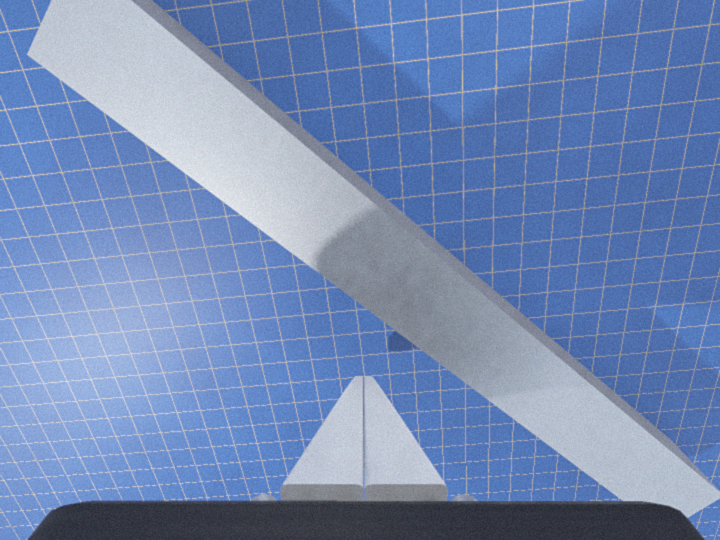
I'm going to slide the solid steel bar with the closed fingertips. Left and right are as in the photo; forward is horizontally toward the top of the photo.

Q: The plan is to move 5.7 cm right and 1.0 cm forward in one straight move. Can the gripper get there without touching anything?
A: No
